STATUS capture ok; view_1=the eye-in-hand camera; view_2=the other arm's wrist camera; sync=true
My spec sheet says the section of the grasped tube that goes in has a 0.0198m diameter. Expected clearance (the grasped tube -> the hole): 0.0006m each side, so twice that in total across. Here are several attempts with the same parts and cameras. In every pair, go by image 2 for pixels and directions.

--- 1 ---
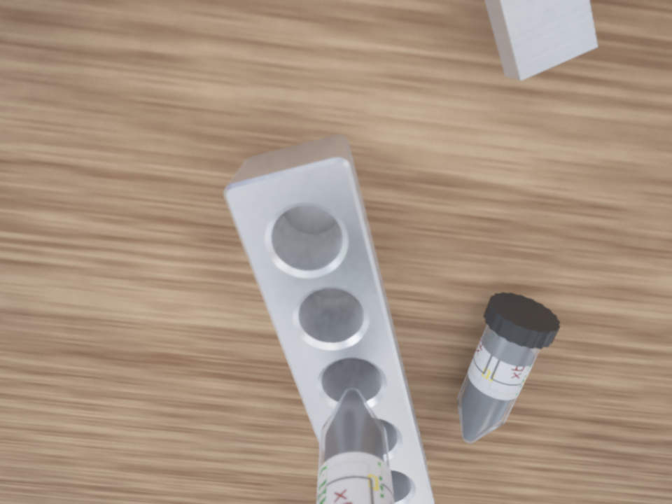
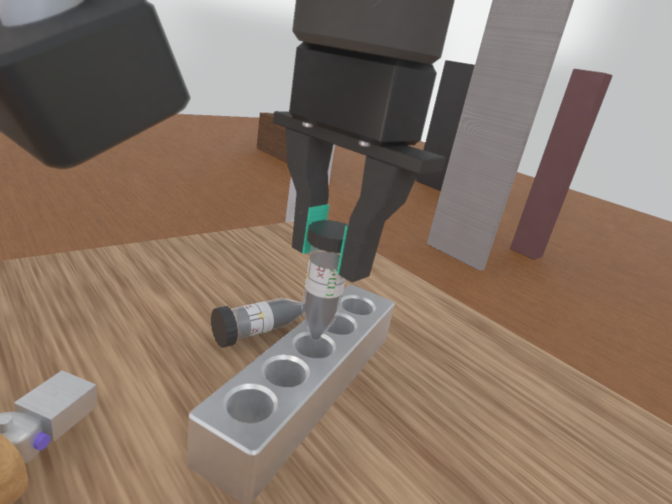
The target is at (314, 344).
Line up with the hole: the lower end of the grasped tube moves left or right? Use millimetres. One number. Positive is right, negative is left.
0.0
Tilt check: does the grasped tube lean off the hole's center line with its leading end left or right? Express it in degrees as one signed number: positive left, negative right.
0
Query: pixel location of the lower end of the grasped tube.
(315, 338)
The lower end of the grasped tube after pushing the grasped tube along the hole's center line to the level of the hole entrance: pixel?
(314, 344)
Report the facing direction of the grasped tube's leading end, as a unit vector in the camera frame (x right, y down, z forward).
[-0.16, 0.90, 0.41]

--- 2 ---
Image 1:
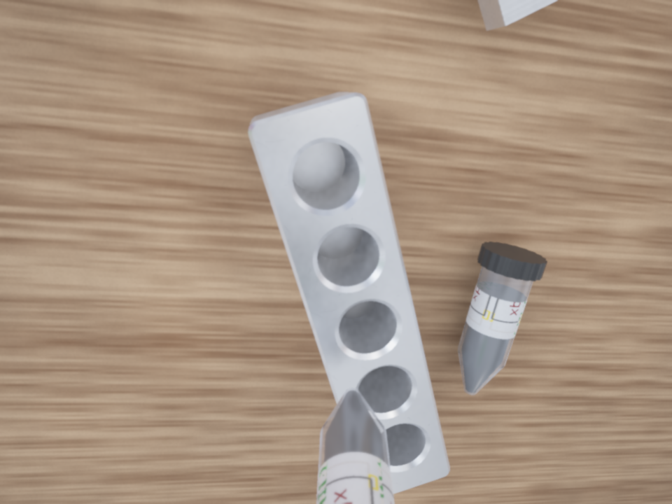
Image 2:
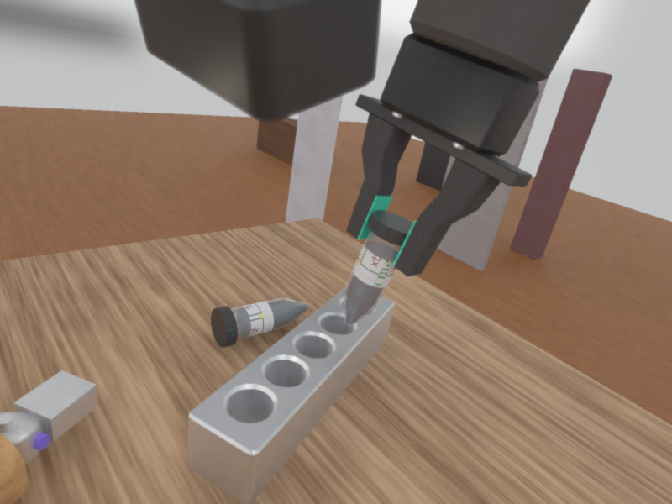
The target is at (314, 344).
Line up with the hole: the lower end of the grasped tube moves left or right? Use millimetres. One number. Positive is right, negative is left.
-16.3
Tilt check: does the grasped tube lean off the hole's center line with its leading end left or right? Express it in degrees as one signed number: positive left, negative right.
11
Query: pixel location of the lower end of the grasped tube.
(348, 323)
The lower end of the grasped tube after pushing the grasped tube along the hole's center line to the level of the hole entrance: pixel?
(344, 341)
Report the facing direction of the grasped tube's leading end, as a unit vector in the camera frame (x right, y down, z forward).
[-0.35, 0.84, 0.41]

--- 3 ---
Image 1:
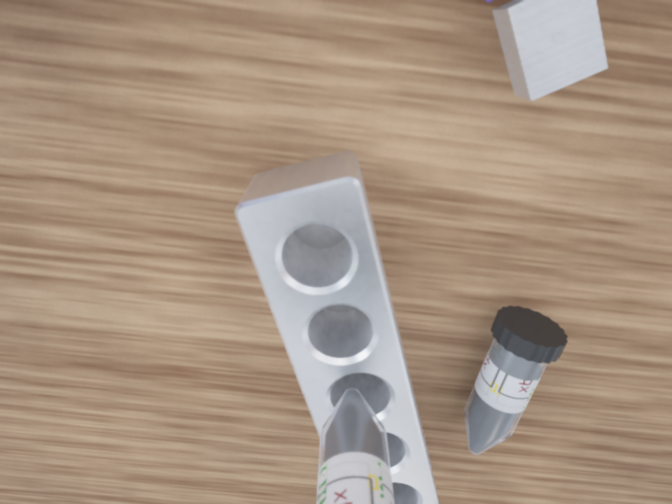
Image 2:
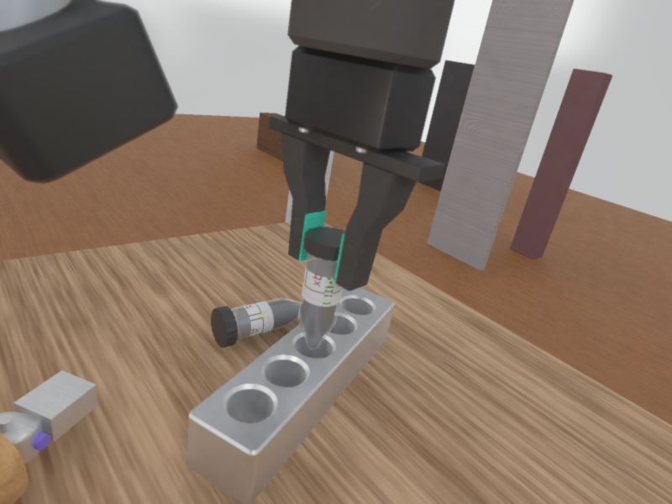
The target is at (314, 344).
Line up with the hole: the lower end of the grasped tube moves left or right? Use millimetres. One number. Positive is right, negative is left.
0.8
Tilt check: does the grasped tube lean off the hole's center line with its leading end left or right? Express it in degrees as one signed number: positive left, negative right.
0
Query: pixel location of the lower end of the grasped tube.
(312, 347)
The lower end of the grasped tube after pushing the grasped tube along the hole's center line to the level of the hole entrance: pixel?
(311, 350)
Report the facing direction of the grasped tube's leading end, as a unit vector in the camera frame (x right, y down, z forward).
[-0.16, 0.90, 0.41]
